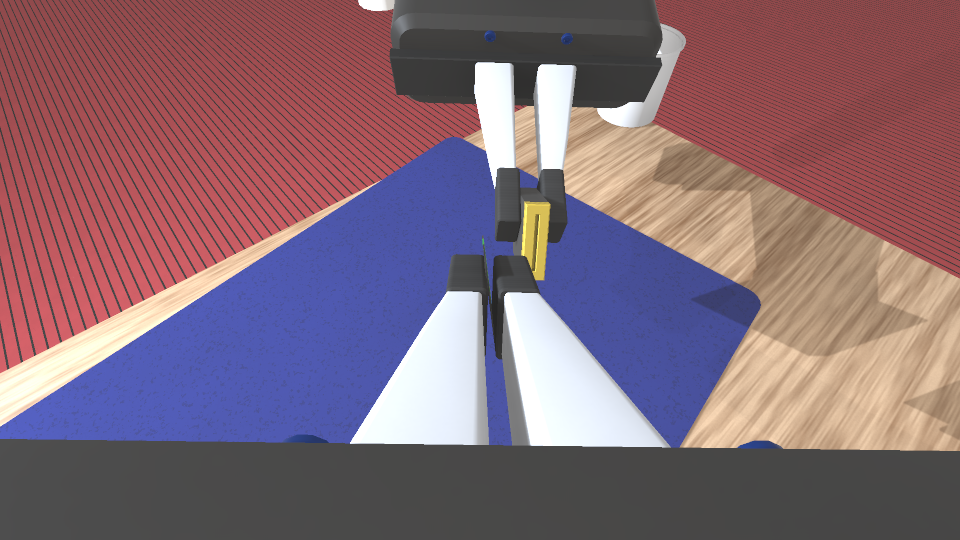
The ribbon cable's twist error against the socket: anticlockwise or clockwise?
The twist error is anticlockwise.
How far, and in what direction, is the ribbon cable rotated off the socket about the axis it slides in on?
9 degrees counterclockwise
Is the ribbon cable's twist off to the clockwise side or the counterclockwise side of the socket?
counterclockwise
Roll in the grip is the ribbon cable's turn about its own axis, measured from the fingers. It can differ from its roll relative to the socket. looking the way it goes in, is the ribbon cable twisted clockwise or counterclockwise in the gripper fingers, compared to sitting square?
counterclockwise
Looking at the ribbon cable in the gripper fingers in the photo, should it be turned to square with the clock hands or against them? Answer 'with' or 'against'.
with
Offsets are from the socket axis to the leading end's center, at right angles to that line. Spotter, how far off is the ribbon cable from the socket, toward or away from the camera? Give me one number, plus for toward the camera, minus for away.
+5.7 mm
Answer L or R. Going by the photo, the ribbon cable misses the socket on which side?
L
